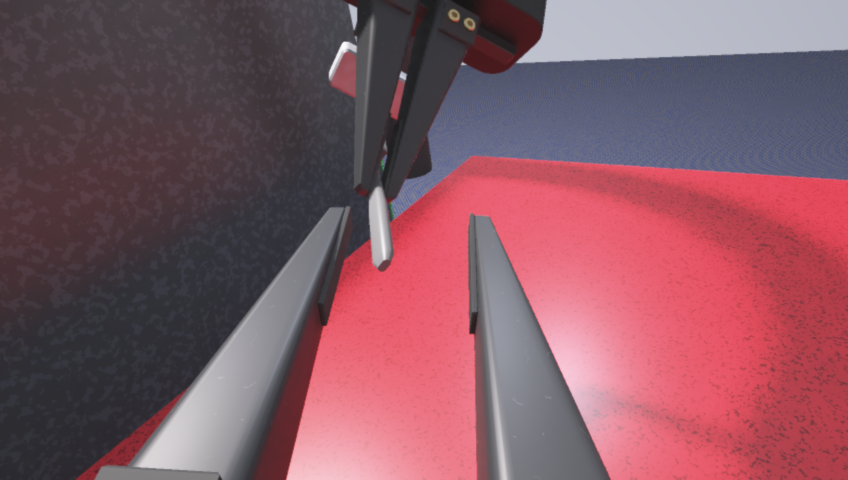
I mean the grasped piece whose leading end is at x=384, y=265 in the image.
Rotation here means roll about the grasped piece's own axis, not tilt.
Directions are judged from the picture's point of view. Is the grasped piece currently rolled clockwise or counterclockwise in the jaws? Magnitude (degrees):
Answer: clockwise, 9.6°
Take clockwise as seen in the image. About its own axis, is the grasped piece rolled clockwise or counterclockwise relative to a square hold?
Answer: clockwise
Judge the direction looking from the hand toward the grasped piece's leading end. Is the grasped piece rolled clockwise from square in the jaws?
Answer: no
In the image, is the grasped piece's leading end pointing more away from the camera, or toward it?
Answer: toward
